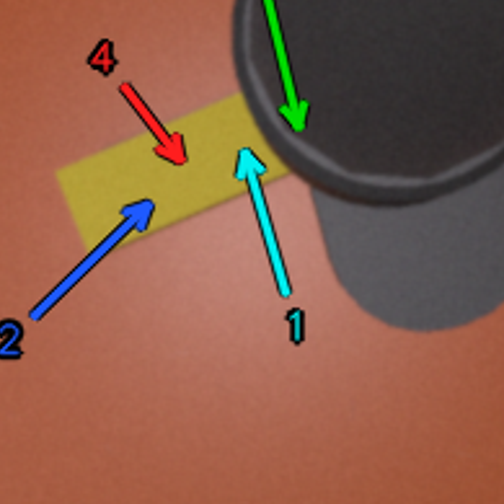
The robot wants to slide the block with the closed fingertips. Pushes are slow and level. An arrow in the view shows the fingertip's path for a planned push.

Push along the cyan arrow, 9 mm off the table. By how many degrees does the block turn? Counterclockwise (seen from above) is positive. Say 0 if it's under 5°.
25
